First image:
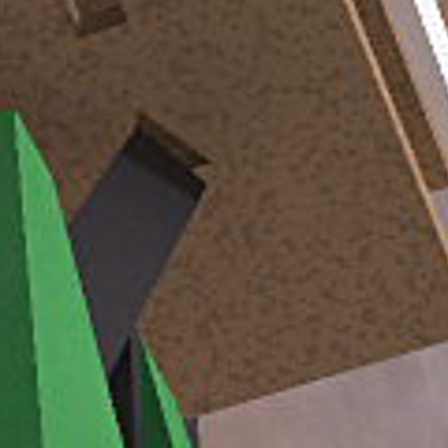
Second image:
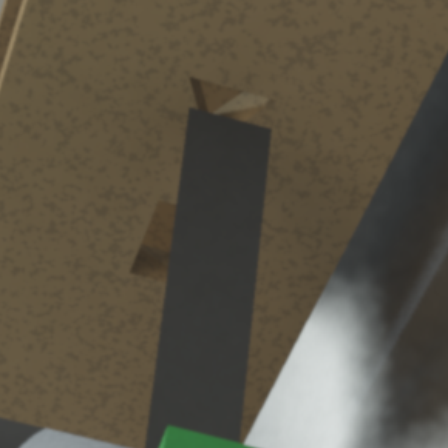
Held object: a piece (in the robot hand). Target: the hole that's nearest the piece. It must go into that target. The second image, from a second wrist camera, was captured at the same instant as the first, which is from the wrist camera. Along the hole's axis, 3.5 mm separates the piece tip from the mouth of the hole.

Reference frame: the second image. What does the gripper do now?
Swing the piece's tail end 4° right and 15° towards the camera, pivoting on its leading end. Then slide it straight in.

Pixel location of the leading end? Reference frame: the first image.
[156, 173]

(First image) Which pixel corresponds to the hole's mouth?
[158, 154]

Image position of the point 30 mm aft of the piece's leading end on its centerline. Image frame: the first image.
[95, 272]

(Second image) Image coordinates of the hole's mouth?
[223, 108]

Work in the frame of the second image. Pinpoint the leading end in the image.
[223, 131]

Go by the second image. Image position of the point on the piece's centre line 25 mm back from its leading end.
[195, 366]

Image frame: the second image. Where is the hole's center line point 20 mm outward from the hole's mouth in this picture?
[217, 251]

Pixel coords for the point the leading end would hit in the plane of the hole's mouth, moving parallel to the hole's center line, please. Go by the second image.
[224, 108]

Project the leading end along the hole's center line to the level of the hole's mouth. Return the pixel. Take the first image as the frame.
[157, 154]

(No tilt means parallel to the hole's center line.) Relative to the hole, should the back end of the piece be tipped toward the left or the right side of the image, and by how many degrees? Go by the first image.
Toward the right side, 7 degrees

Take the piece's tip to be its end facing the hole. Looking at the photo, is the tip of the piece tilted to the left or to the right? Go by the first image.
To the right.
